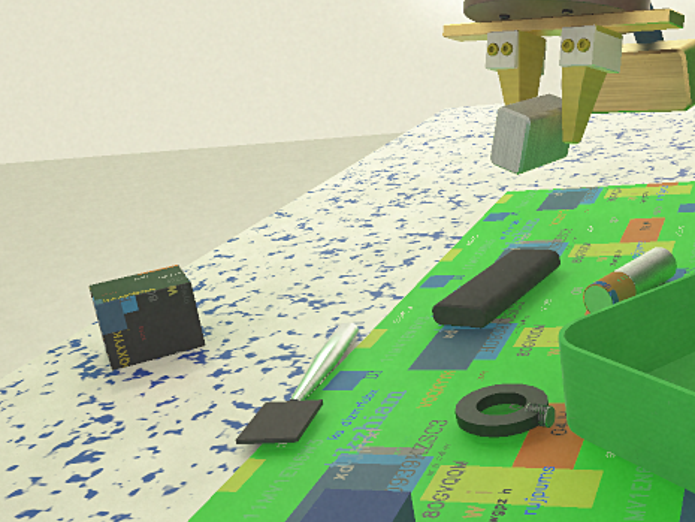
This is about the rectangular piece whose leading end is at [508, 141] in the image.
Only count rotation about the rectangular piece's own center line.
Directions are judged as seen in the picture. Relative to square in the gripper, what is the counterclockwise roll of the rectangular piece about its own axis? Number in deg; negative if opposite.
-18
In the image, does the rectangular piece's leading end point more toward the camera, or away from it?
Toward
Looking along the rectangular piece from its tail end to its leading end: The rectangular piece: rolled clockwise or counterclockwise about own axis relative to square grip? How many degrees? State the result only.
Counterclockwise, 18°
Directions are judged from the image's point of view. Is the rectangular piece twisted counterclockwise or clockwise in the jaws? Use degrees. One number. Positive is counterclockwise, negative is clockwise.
-18
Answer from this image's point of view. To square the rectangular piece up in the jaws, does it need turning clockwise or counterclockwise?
Counterclockwise
